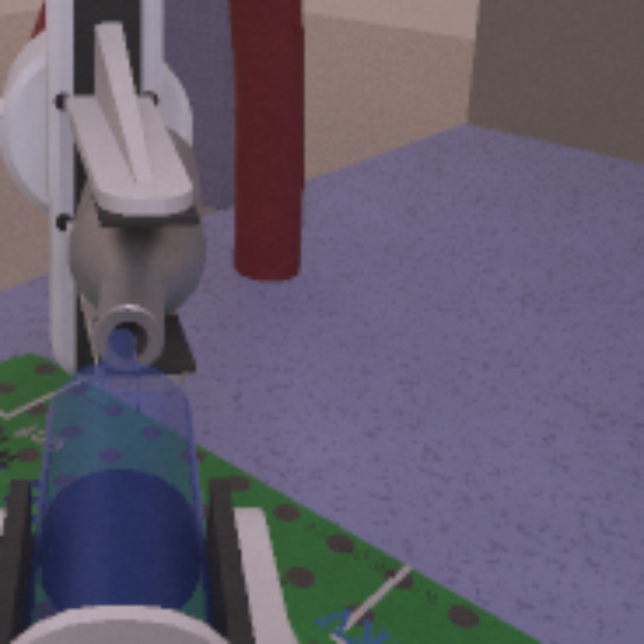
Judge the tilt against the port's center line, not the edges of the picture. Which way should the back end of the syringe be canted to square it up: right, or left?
It should be canted left.
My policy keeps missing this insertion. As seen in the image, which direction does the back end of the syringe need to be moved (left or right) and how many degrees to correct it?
Left, 3 degrees
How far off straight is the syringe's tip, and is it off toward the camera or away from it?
7°, toward the camera
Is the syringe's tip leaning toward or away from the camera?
It's leaning toward the camera.
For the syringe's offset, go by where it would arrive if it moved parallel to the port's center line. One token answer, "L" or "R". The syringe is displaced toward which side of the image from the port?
L
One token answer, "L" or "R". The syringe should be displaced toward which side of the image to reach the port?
R
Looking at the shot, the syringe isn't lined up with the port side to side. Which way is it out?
Left
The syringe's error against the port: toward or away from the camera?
Toward
